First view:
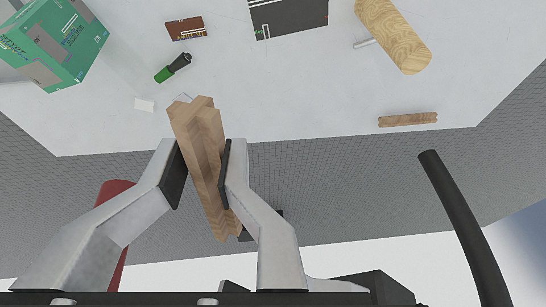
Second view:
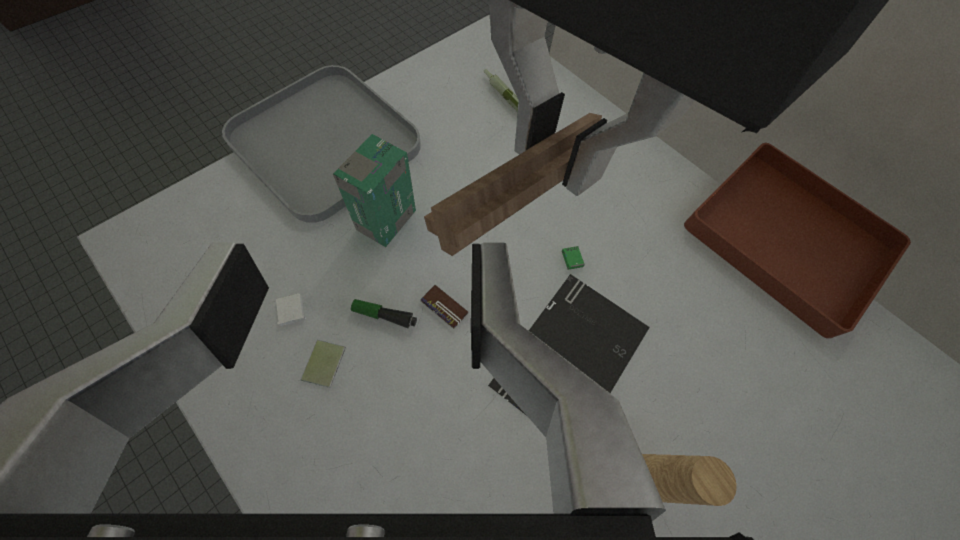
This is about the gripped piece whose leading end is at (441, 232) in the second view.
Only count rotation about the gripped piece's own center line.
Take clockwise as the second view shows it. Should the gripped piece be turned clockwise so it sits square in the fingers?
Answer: yes
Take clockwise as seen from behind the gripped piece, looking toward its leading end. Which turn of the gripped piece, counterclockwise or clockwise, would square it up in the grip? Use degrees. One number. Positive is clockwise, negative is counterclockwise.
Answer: -19
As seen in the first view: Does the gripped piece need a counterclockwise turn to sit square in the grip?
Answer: yes
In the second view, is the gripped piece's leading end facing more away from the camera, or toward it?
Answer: toward
